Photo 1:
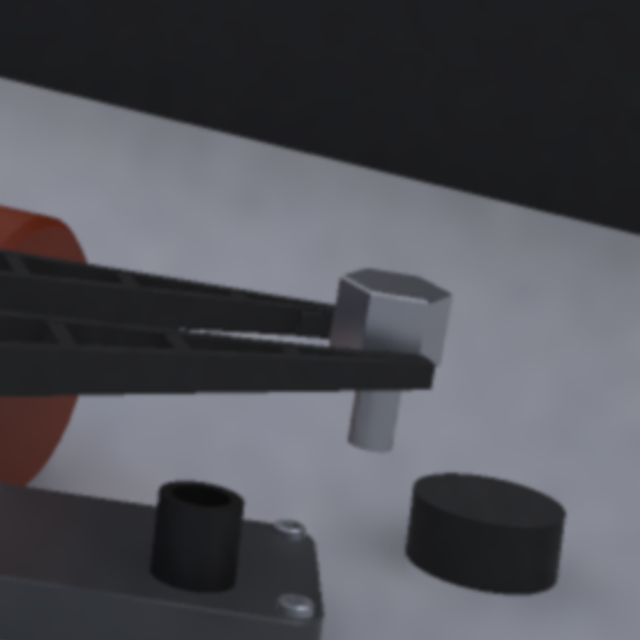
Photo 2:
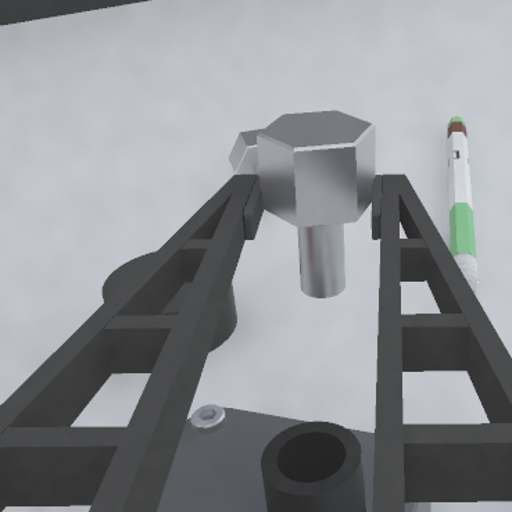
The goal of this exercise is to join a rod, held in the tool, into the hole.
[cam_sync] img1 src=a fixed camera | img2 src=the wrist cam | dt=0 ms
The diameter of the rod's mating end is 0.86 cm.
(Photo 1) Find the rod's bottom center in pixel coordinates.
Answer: (369, 444)
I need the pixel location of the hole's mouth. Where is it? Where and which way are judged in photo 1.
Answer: (201, 495)
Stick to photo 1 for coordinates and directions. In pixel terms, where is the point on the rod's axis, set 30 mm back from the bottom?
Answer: (394, 295)
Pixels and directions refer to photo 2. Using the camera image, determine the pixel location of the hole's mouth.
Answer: (311, 456)
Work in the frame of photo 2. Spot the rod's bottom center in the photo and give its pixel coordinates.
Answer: (323, 286)
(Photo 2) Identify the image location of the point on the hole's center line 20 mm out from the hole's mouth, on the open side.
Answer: (300, 356)
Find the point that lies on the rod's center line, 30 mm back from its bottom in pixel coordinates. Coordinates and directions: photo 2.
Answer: (317, 139)
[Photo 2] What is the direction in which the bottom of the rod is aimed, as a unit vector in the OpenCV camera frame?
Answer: [-0.01, 0.92, 0.40]
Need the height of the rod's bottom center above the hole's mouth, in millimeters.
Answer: 12 mm
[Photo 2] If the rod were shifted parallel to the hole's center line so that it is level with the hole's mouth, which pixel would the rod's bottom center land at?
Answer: (327, 338)
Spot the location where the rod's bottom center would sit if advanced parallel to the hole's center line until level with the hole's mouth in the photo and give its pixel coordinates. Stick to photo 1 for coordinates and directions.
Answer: (362, 504)
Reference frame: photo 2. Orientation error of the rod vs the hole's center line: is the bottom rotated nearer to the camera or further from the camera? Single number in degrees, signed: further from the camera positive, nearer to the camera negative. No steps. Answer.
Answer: -1
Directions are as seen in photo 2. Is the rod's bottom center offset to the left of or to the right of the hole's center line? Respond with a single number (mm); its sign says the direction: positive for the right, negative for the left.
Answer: 5
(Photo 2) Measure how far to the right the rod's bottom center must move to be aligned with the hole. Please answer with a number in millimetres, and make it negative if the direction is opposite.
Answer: -5
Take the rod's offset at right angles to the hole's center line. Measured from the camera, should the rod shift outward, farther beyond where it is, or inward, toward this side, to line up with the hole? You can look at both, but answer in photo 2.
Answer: Inward
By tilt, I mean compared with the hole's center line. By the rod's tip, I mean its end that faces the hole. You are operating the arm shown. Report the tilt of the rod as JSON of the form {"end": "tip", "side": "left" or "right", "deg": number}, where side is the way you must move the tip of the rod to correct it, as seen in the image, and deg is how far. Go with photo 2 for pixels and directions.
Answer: {"end": "tip", "side": "right", "deg": 2}
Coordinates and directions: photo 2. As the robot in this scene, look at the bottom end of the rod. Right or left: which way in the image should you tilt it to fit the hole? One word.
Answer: right
